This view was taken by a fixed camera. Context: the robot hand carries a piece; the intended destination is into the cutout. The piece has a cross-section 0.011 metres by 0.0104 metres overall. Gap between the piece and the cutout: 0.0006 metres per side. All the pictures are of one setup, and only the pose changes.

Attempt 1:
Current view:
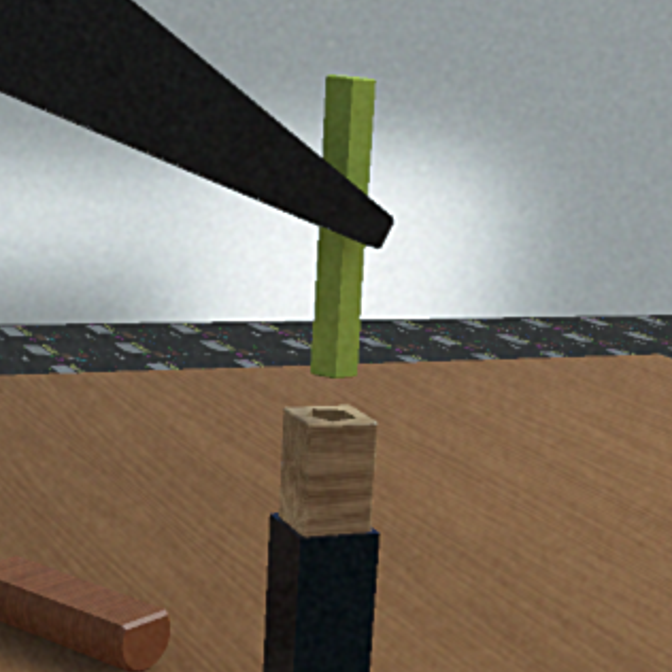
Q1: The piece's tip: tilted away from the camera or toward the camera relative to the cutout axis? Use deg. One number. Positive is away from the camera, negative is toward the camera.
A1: 0
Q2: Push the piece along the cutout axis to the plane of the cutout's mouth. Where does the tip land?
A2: (330, 414)
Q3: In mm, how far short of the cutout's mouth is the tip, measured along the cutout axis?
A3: 9.8 mm

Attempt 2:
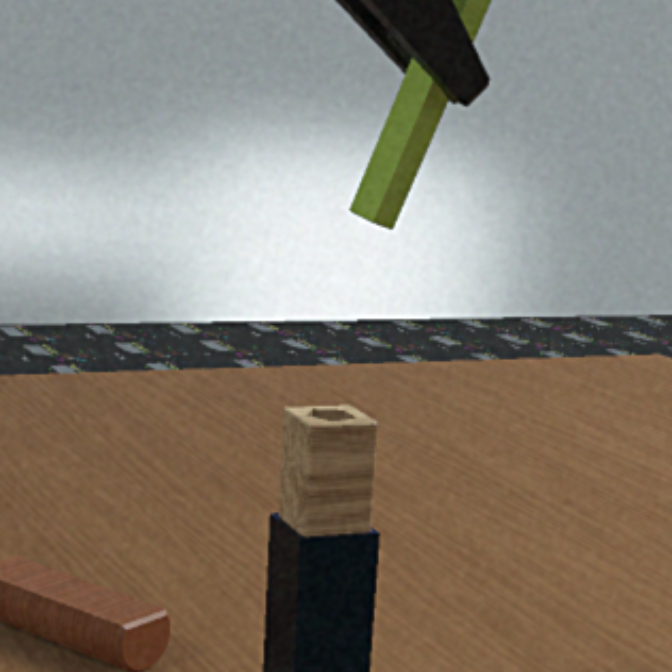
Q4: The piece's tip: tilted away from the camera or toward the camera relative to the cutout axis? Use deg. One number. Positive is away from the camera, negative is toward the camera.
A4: -1
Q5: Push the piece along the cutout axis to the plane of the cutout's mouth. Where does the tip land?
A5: (356, 418)
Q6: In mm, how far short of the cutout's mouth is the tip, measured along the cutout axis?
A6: 46.0 mm

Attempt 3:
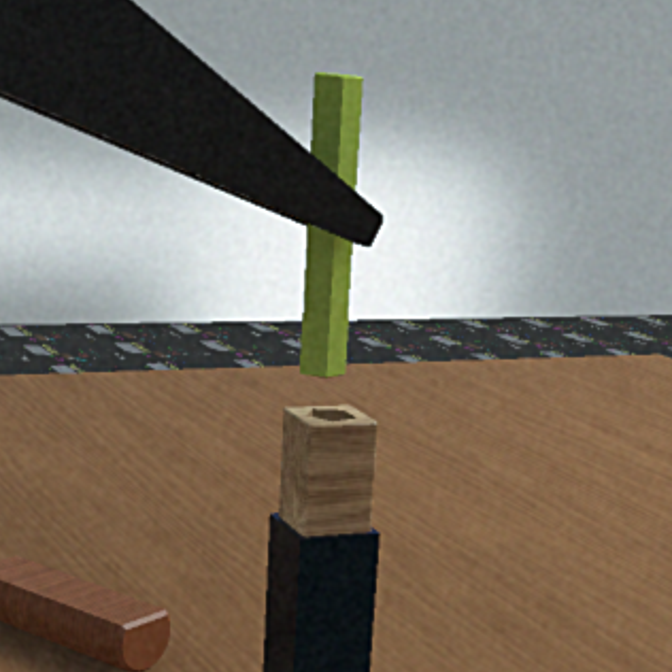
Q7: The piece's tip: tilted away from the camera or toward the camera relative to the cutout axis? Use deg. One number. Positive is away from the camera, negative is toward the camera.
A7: 0
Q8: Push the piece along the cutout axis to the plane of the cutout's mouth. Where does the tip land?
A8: (318, 415)
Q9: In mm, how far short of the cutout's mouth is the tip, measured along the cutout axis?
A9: 10.1 mm
